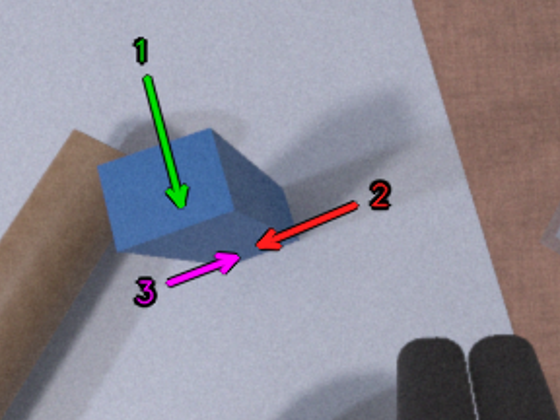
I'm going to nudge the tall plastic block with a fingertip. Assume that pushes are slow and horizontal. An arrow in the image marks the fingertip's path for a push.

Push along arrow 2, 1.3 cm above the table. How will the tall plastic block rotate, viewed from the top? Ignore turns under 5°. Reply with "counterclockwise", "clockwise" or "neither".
clockwise
